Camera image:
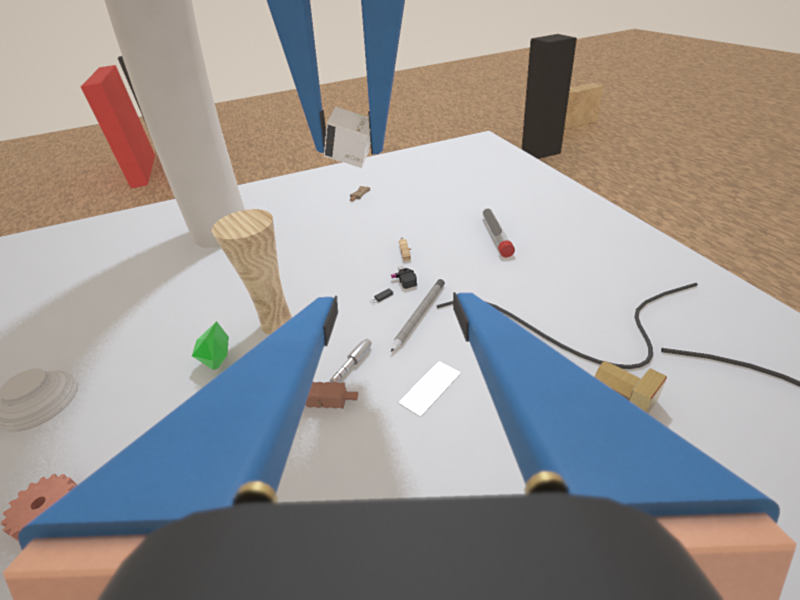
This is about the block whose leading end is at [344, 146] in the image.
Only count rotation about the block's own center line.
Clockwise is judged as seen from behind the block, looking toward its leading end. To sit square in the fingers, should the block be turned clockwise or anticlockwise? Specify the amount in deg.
21 deg clockwise
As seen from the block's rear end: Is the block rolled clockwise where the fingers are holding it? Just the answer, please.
no
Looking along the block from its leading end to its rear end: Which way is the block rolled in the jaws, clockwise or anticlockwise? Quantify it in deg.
21 deg clockwise
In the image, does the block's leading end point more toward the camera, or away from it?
toward
